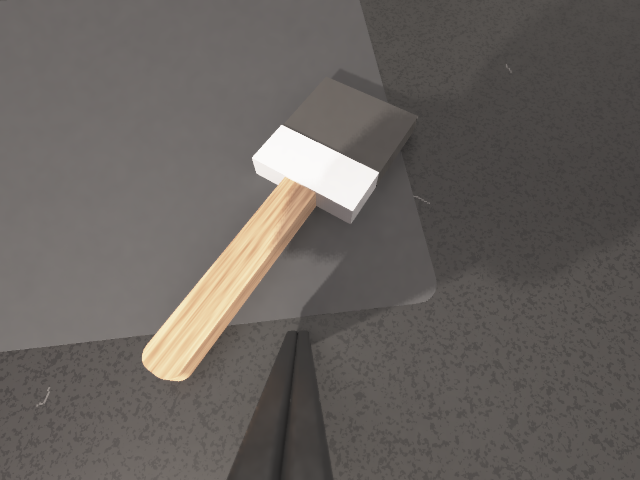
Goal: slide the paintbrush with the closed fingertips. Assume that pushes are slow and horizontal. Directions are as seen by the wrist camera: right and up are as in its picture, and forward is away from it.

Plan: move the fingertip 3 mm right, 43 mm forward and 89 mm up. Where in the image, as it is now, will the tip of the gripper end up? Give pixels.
(309, 152)

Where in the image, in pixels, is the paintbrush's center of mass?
(306, 183)

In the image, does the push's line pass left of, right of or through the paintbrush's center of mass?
Through it

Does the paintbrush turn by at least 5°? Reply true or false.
false

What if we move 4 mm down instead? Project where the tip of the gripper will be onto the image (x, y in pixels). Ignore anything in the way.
(298, 349)
